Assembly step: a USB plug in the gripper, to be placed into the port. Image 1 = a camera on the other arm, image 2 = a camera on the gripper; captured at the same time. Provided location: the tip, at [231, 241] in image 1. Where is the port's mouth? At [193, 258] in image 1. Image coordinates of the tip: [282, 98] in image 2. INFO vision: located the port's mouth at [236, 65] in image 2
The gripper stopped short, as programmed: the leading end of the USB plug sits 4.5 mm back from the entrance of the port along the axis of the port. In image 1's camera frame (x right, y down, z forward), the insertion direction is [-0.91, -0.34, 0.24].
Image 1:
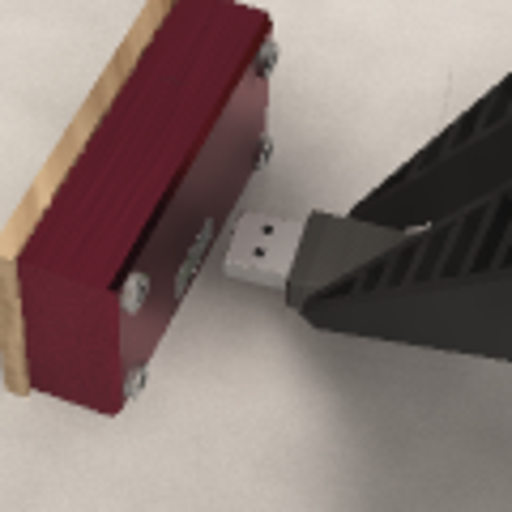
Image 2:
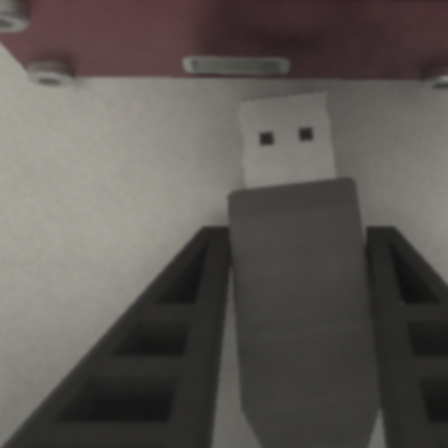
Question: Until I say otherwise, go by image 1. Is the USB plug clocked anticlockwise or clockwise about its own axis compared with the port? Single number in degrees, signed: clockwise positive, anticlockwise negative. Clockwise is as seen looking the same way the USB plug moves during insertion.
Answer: -2

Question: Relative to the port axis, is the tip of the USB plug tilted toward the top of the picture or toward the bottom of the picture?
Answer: down

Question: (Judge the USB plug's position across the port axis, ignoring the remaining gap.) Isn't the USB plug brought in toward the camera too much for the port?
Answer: No

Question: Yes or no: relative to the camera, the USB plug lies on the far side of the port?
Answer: Yes

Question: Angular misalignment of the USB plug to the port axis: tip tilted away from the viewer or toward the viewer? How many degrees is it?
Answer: 4° toward

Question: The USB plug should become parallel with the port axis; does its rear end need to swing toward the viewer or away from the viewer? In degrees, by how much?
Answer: 4° toward

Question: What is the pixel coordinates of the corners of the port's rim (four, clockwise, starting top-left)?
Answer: [208, 222], [207, 242], [179, 293], [179, 274]

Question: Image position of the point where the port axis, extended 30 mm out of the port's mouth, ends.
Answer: [354, 312]

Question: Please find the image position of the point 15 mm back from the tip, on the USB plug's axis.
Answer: [314, 261]

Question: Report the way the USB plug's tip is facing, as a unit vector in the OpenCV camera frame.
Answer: [-0.95, -0.26, 0.17]

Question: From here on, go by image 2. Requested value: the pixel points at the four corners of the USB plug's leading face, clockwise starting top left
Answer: [238, 99], [325, 89], [324, 98], [240, 107]

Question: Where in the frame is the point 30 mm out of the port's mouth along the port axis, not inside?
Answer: [227, 301]

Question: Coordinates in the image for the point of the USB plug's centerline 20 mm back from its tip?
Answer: [298, 253]

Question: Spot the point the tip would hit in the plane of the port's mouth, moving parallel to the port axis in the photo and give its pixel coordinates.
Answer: [282, 67]

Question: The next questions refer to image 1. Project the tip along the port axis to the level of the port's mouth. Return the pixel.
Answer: [208, 234]
